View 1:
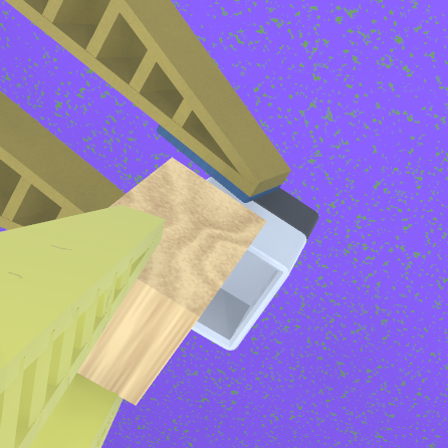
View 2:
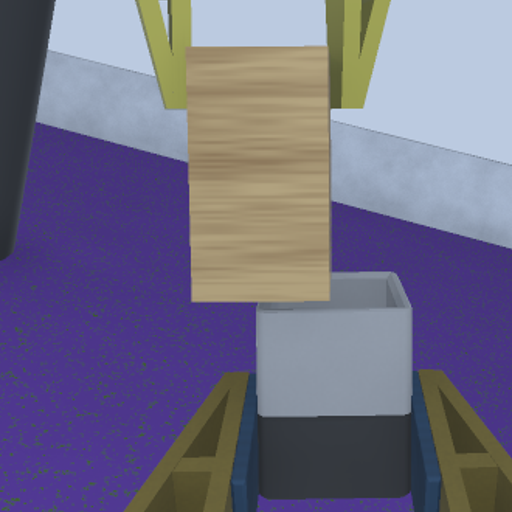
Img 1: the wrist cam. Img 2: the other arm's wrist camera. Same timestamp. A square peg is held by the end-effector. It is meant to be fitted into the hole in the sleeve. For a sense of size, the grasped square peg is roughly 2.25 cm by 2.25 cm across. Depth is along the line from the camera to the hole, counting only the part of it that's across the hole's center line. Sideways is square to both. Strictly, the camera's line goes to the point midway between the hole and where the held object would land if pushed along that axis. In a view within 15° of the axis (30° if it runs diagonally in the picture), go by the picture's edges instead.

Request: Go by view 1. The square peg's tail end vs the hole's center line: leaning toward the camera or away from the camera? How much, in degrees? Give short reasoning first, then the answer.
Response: If it were straight, the square peg would be seen about 31° from end-on
It's seen about 31° from end-on
Its tail end leans 31 - 31 = 0°
Answer: 0°
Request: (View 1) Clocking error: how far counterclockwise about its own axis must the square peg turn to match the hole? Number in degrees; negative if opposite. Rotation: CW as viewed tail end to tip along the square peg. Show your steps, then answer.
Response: Across its tip, its midline runs from (146, 197) to (239, 258)
Matched to the hole, that would run from (145, 198) to (240, 257)
So it's rolled about 1° clockwise
Answer: 1
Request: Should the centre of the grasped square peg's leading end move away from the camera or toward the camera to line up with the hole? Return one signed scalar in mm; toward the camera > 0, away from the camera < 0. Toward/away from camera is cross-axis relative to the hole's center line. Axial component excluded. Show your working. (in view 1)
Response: View 1: tip at (194, 228), hole at (207, 281)
View 2: tip at (268, 283), hole at (333, 288)
Let g be the gap along the axis, d the offset away from view 1's camera, and s the offset to the right in view 1
s ≈ -9.3 mm
In view 1 it looks -7.7 mm out along the axis: 0.55 g + 0.83 d + 0.04 s = -7.7
In view 2 it looks 1.0 mm out along the axis: 0.96 g - 0.02 d + 0.26 s = 1.0
Solving: g = 3.3 mm, d = -11.0 mm
Answer: -11.0
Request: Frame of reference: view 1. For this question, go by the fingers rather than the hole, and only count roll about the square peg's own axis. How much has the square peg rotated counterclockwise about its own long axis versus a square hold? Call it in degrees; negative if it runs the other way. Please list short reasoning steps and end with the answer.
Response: Across its tip, its midline runs from (146, 197) to (239, 258)
Square in the fingers, that would run from (141, 211) to (245, 245)
So it's rolled about 18° clockwise
Answer: -18
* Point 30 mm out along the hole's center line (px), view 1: (154, 353)
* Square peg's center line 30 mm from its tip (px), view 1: (134, 294)
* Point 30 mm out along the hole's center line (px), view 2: (332, 134)
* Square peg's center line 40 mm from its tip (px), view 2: (265, 59)
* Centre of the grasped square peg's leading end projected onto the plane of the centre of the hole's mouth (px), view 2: (268, 301)
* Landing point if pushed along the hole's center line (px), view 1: (199, 222)
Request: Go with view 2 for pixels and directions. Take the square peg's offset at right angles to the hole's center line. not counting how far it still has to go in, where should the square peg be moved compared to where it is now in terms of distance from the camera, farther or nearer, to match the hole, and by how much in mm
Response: farther, 7.9 mm
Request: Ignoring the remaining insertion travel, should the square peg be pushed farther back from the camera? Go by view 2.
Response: Yes.
